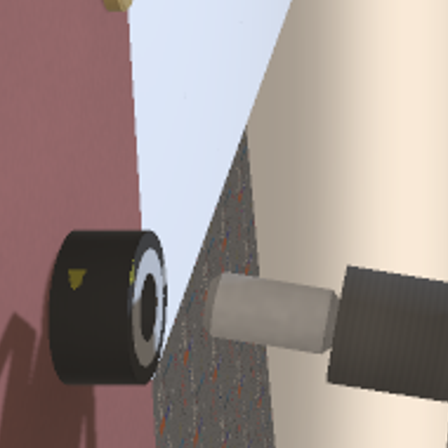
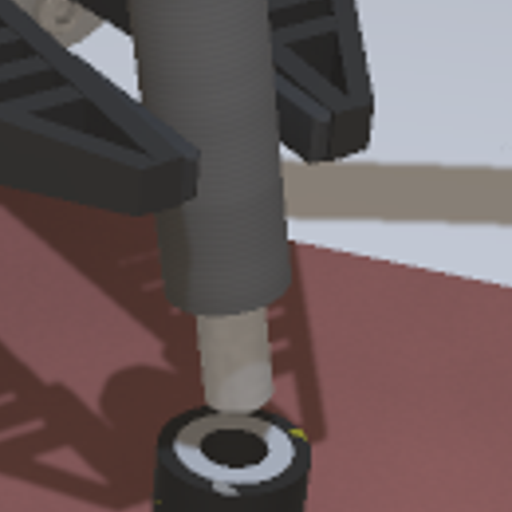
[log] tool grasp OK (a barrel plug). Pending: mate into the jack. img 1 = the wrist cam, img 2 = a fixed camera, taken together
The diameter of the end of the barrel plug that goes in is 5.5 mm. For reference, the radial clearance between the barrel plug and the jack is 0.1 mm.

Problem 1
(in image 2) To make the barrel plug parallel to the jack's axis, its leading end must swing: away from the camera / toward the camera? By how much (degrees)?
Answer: Away, 1 deg
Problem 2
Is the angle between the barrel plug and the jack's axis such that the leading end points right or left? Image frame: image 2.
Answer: Right
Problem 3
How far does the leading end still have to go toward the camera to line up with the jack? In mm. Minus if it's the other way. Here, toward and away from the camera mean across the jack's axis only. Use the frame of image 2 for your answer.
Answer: -1
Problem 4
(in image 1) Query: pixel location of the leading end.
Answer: [208, 302]
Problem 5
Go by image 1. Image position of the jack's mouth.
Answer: [148, 307]
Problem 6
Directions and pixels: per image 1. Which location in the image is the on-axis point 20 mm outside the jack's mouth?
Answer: [385, 307]
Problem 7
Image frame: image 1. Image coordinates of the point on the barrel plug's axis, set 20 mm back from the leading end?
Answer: [441, 340]
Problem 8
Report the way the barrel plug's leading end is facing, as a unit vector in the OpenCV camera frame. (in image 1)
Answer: [-0.98, -0.17, -0.06]
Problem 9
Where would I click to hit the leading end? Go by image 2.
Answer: [240, 402]
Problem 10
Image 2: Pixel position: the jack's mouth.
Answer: [234, 448]
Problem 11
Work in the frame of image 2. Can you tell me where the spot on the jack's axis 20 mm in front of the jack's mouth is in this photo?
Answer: [257, 235]
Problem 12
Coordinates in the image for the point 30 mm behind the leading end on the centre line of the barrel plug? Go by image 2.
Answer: [203, 56]
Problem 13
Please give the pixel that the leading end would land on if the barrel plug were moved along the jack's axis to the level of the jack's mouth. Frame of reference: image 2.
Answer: [234, 452]
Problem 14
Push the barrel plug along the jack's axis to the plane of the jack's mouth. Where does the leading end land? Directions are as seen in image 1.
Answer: [149, 302]
